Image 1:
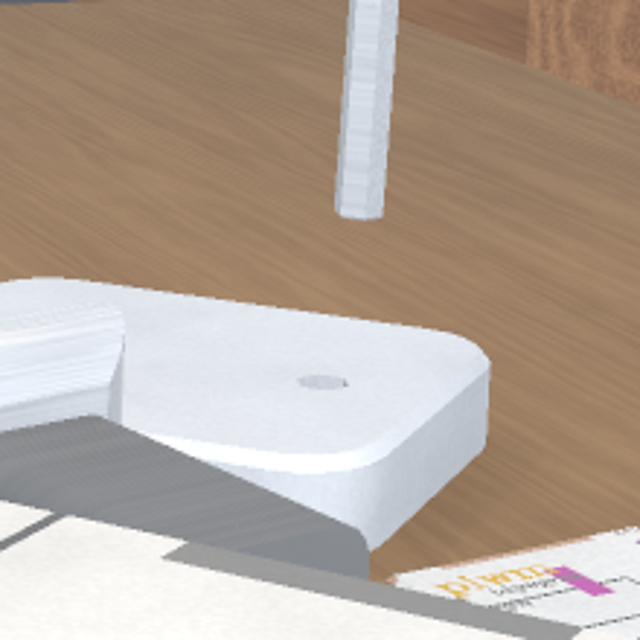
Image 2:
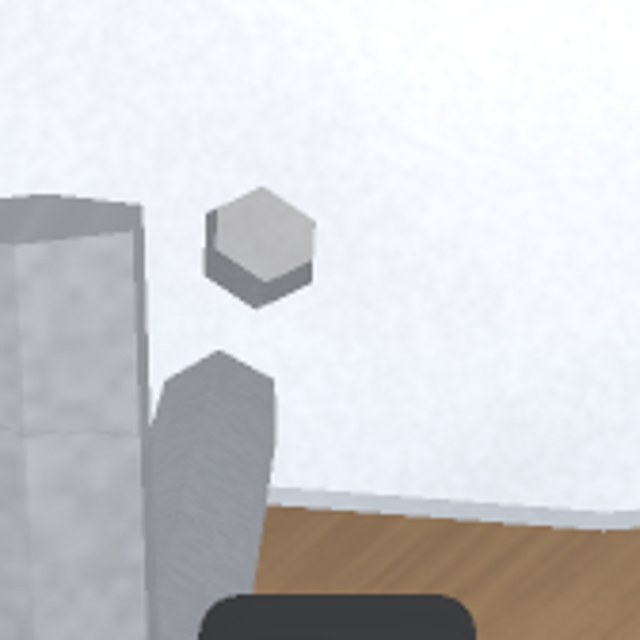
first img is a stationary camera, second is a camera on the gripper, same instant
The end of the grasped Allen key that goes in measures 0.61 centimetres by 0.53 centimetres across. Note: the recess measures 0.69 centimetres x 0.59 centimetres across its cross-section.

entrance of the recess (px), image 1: (322, 382)
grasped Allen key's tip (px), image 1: (358, 215)
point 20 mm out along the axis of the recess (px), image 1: (330, 223)
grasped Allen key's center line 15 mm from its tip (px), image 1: (367, 94)
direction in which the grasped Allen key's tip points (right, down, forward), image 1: [-0.07, 0.99, 0.15]
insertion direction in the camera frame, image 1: [-0.04, 0.99, 0.17]
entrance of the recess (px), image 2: (259, 248)
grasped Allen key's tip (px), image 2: (221, 408)
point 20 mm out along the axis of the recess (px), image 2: (227, 330)
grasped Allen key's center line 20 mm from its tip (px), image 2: (192, 537)
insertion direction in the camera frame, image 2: [0.04, -0.34, 0.94]
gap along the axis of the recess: 21 mm
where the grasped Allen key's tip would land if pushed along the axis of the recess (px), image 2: (255, 312)
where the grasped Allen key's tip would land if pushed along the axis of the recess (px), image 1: (350, 386)

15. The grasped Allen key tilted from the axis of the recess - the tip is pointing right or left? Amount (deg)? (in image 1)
1.6° left

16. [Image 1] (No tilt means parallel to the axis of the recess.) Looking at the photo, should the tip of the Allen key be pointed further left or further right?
It should be pointed further right.

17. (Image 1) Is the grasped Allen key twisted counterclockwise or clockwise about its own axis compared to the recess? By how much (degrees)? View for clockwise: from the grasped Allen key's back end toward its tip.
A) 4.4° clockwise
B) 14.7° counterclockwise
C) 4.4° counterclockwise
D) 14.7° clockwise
C

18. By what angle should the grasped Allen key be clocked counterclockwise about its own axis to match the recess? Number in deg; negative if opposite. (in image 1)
-4.4

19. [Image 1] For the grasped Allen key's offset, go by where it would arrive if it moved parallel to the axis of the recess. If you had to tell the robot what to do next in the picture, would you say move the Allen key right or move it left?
I'd say move it left.

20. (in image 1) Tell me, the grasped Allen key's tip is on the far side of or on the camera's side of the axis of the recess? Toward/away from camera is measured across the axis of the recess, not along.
camera's side

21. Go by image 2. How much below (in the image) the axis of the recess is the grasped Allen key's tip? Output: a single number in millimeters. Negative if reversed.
4

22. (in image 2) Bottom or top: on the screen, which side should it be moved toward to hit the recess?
top

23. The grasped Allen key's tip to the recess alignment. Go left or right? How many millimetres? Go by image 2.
0 mm
